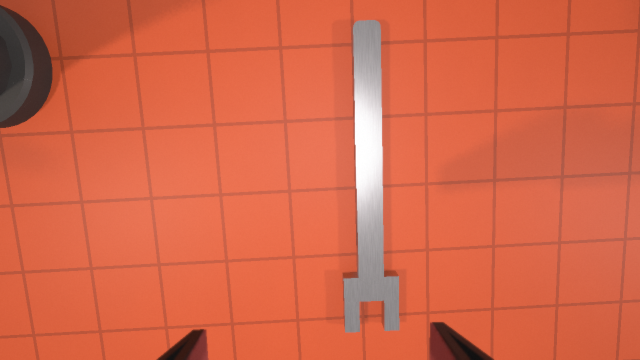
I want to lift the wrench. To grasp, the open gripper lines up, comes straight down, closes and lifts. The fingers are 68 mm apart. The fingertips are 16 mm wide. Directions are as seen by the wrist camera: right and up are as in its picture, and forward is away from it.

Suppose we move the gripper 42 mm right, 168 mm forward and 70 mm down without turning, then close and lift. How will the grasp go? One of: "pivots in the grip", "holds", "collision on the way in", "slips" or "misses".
pivots in the grip
